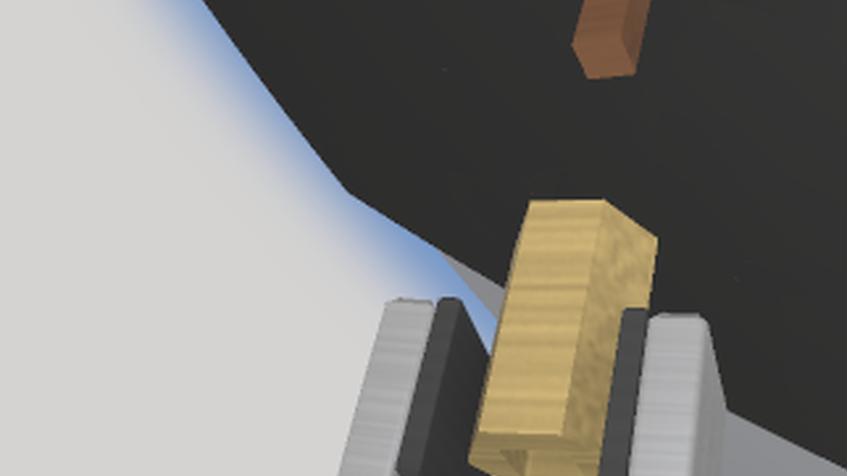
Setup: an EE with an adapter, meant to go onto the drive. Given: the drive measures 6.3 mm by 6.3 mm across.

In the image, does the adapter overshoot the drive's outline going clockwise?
Yes.
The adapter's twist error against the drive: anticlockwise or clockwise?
The twist error is clockwise.
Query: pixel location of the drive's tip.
(603, 58)
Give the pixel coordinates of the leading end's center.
(586, 238)
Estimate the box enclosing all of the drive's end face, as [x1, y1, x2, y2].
[570, 36, 636, 79]
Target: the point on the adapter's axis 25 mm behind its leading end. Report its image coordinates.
(546, 452)
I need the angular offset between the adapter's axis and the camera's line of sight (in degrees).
55 degrees
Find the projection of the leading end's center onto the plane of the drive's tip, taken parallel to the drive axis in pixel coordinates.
(623, 60)
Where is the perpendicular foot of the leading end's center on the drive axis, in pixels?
(563, 236)
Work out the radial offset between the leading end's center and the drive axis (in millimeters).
2 mm
